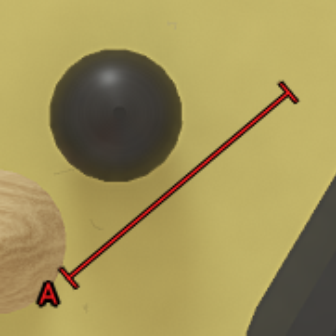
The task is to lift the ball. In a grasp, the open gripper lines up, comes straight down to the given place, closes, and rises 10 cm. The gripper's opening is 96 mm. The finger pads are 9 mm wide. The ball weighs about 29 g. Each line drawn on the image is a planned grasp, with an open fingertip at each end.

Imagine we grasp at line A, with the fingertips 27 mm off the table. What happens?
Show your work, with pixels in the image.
Open fingertips: (68, 278) and (288, 92)
Way in: clear.
Between the pads: nothing. They close 5 mm to the side of it.
Answer: The fingers miss it, and close on air.
